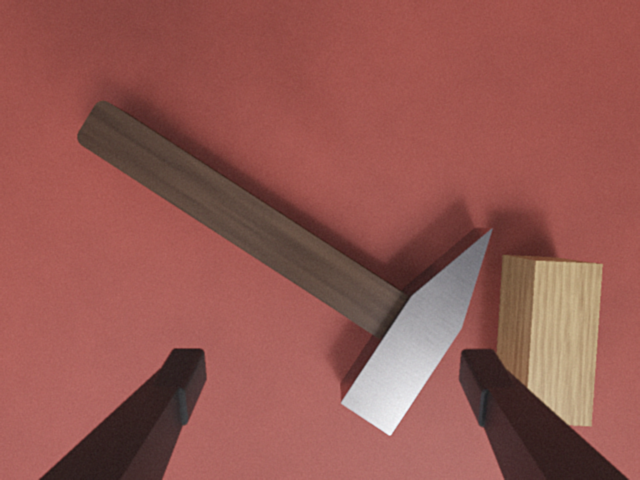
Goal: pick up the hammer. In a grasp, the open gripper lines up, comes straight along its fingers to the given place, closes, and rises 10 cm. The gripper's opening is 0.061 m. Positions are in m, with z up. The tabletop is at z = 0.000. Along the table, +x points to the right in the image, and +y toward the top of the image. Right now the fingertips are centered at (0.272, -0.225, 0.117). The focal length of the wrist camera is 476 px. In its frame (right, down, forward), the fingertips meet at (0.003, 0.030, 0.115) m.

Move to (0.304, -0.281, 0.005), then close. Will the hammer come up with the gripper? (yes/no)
no

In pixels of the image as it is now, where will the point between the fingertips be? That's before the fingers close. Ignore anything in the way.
(398, 412)
